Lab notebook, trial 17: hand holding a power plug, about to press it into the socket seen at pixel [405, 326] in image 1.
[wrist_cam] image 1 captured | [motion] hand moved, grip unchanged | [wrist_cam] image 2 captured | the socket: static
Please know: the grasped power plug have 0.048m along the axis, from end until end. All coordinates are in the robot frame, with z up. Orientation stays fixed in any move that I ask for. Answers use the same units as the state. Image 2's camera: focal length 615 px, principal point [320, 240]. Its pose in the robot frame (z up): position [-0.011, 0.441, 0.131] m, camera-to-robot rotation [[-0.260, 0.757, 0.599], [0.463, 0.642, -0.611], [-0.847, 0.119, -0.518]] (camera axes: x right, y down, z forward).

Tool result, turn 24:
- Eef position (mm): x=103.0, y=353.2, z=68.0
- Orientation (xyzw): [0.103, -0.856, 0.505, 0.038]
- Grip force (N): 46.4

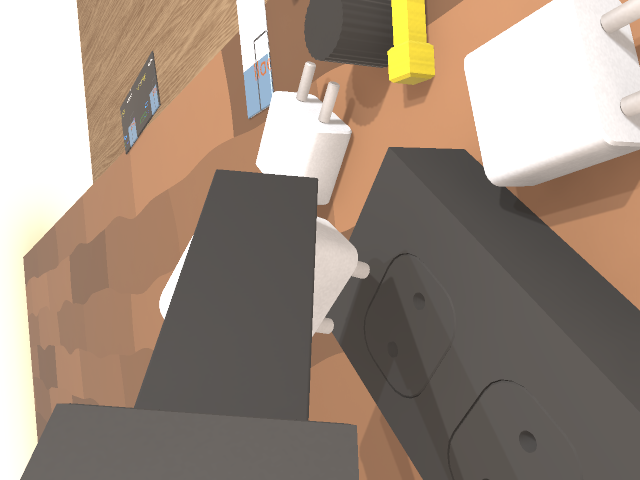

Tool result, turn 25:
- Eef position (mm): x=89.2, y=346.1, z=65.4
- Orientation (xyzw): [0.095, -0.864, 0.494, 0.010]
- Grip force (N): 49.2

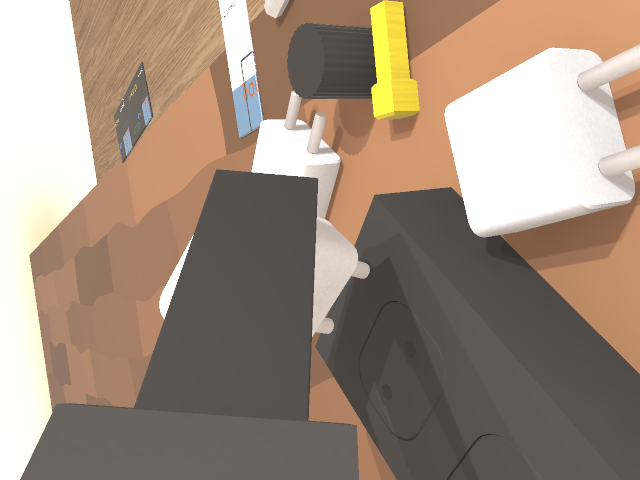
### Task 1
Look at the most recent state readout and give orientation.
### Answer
[0.095, -0.864, 0.494, 0.010]
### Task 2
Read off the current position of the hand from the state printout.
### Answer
x=89.2, y=346.1, z=65.4
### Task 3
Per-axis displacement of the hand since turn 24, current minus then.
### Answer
x=-13.8, y=-7.1, z=-2.6
